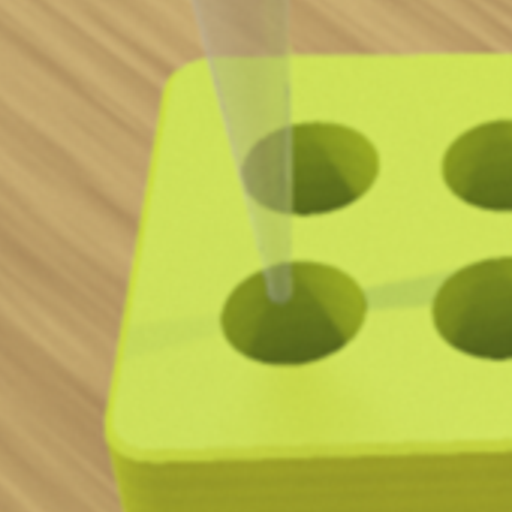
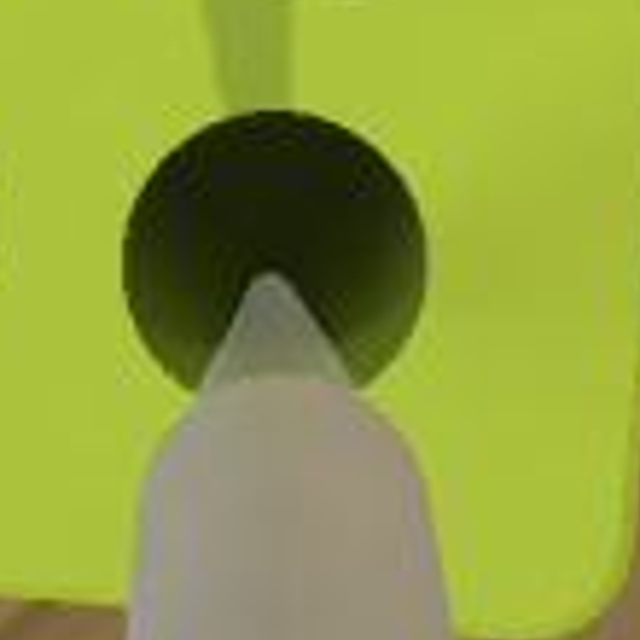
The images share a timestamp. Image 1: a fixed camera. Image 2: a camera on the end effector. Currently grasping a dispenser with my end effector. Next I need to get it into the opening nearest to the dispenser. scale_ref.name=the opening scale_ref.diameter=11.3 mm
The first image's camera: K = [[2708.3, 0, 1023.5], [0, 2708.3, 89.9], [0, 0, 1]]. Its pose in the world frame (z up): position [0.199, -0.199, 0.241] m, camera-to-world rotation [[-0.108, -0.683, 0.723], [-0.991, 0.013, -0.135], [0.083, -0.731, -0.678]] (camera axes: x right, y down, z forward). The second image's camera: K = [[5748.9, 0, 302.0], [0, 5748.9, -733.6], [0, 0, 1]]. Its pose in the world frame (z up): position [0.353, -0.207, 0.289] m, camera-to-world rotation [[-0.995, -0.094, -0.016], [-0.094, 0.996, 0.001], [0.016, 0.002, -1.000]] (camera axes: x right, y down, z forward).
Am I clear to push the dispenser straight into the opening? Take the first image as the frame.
Yes. It's lined up and straight, so push it straight in.
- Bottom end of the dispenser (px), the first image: (281, 295)
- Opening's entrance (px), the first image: (294, 312)
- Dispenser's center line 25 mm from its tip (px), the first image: (249, 60)
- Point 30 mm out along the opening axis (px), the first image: (252, 29)
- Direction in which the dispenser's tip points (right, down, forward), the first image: [-0.09, 0.73, 0.68]
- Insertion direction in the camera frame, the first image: [-0.08, 0.73, 0.68]
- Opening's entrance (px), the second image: (274, 263)
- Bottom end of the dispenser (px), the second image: (270, 295)
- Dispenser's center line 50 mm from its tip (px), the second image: (287, 602)
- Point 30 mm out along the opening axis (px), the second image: (285, 431)
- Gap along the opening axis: 1.9 mm
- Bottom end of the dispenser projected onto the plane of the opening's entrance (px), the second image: (269, 285)
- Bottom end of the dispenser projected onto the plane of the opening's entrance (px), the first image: (283, 311)
